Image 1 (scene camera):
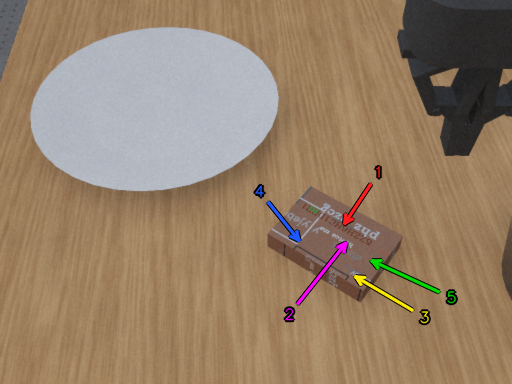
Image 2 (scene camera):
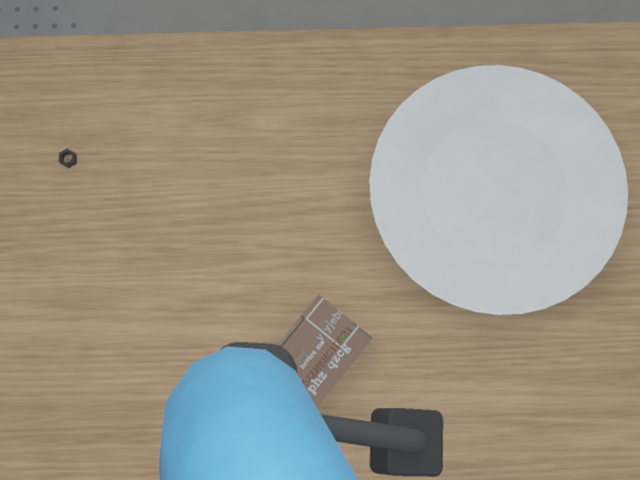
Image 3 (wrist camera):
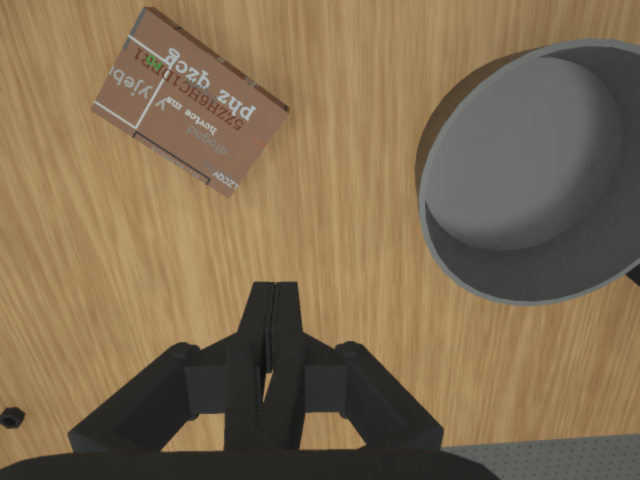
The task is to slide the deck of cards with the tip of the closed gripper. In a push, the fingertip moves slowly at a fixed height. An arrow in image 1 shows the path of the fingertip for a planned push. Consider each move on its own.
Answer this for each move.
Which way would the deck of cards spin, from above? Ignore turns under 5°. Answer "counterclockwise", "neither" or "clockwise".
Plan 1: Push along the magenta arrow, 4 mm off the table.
counterclockwise
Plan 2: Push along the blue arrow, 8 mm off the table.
counterclockwise
